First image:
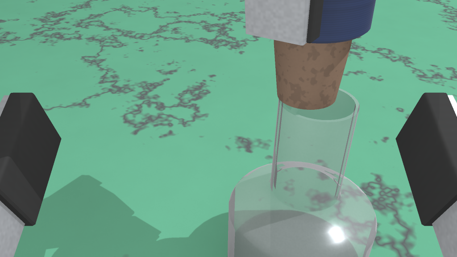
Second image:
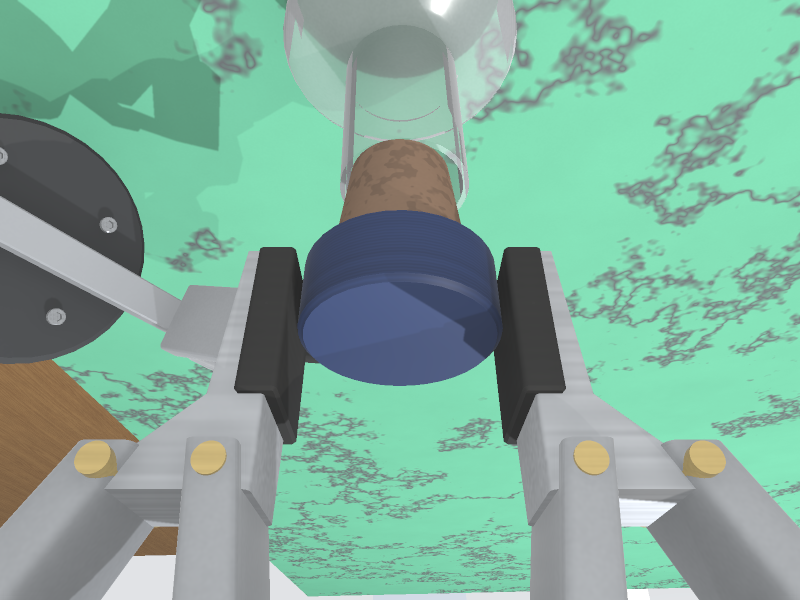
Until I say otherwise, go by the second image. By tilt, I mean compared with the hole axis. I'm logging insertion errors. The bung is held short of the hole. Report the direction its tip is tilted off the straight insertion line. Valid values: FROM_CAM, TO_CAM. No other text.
FROM_CAM
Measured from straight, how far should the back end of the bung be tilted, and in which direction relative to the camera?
2°, away from the camera
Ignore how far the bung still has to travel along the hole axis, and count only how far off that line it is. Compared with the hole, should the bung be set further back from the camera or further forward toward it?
Further back
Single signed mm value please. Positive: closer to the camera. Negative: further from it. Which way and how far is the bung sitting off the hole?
5
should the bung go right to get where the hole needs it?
yes
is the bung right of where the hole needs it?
no
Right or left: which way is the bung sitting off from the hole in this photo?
left
